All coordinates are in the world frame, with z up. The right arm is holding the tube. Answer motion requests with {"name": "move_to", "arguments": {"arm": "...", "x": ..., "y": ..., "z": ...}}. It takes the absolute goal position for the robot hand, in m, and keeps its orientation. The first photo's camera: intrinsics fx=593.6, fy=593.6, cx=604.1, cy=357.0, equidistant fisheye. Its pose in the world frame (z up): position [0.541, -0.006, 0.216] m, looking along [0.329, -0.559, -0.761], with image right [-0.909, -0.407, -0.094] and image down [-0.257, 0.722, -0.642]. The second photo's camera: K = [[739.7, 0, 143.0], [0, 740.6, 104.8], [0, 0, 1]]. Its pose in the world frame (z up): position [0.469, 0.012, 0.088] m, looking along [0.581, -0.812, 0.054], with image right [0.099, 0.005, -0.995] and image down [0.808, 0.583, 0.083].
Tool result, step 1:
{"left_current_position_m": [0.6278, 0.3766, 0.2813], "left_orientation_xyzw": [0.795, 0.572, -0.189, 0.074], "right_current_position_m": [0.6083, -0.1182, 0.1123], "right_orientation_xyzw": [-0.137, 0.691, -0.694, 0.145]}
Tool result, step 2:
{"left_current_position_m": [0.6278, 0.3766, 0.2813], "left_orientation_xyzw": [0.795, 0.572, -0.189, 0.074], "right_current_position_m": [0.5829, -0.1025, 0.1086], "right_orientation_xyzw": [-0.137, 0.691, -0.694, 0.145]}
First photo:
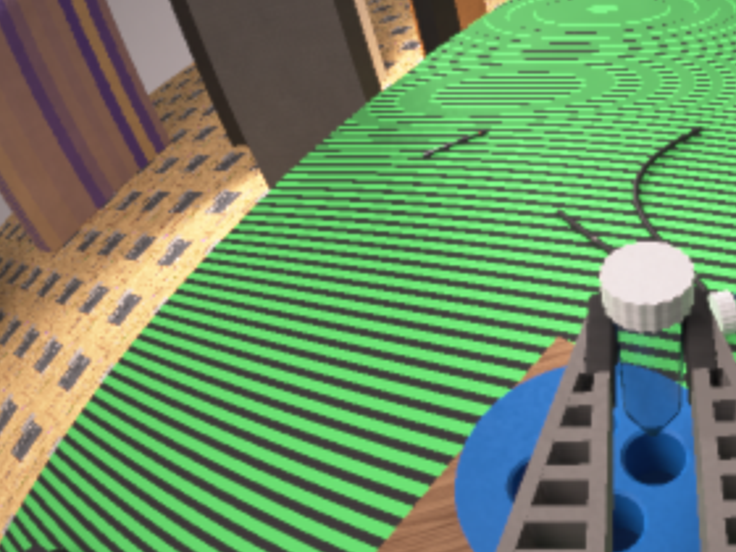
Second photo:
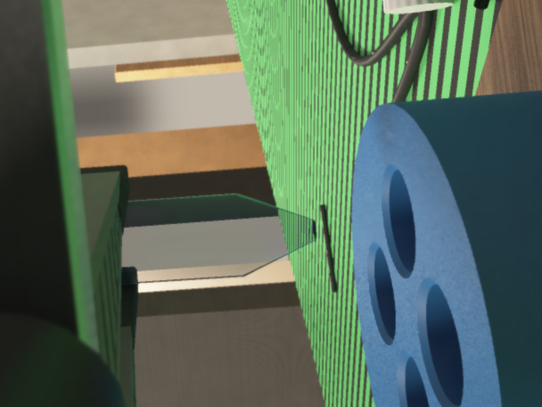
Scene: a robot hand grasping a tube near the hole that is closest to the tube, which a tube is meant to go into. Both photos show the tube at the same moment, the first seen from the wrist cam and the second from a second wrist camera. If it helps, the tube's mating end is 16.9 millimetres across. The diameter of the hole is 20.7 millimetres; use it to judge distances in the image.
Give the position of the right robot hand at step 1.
[0.6083, -0.1182, 0.1123]
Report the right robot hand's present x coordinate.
0.5829 m
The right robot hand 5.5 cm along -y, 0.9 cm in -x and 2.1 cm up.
{"name": "move_to", "arguments": {"arm": "right", "x": 0.5739, "y": -0.1575, "z": 0.1296}}
